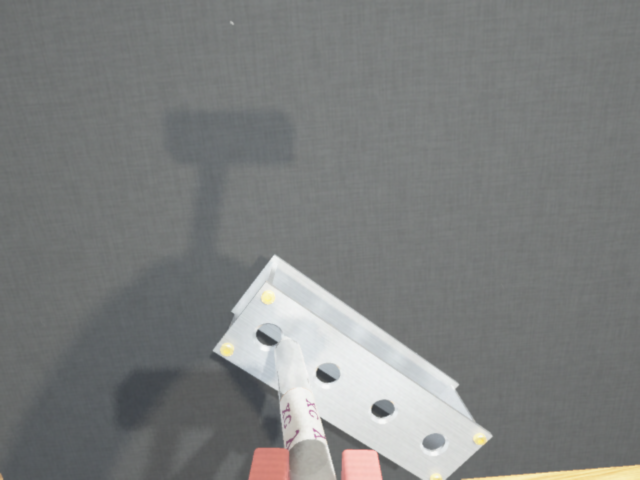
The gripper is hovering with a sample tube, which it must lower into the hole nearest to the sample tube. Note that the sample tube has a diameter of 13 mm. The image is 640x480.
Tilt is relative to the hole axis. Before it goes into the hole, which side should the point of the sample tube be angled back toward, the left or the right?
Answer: It should be angled back toward the right.
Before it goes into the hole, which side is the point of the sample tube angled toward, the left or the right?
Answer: It's angled toward the left.
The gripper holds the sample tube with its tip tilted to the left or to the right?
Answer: The tip is tilted to the left.
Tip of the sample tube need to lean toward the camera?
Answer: Yes
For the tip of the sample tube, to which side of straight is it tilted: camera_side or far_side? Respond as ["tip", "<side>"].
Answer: ["tip", "far_side"]
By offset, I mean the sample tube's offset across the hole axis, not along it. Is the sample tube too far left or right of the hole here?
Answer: right
